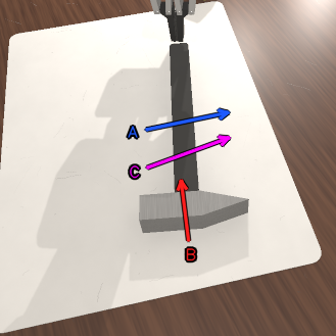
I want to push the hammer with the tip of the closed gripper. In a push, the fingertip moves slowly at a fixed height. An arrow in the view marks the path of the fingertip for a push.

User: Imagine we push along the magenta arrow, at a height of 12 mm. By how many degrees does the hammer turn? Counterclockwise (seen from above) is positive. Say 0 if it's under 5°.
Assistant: -42
